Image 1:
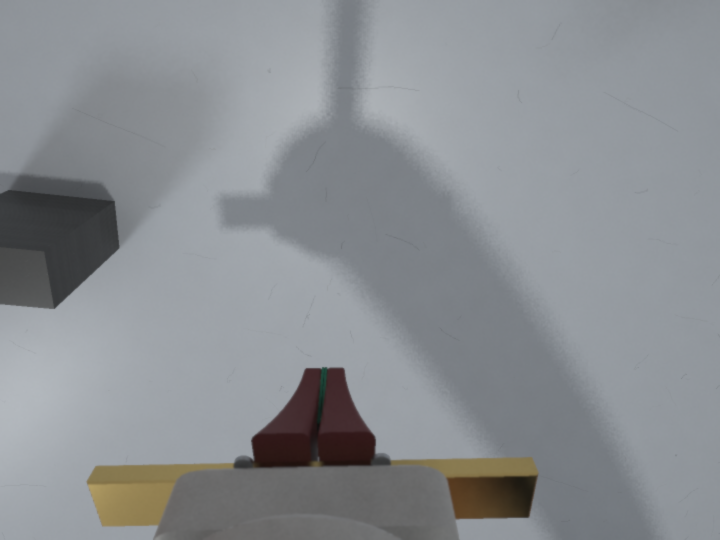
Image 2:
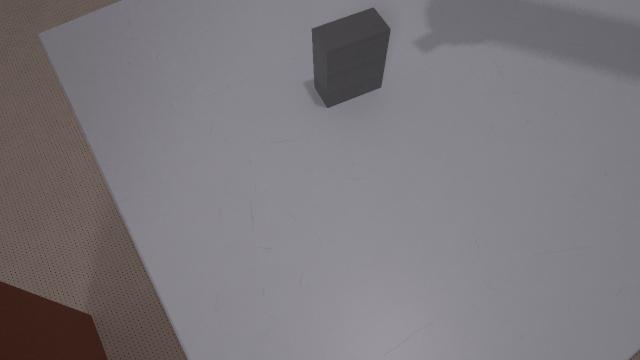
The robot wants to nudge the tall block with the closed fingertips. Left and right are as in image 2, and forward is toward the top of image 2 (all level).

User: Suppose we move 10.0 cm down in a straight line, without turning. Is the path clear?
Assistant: Yes.
